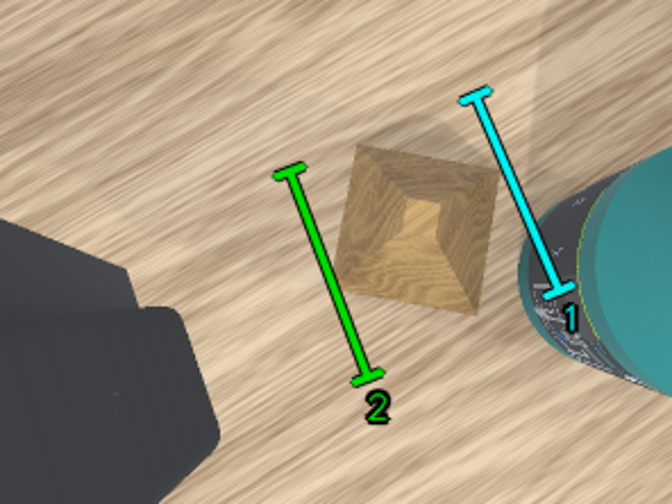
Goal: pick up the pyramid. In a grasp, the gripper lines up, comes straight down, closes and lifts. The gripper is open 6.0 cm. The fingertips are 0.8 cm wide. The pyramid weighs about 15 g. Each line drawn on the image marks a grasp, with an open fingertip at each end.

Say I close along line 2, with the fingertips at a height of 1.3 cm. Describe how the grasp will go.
The fingers miss it, and close on air.
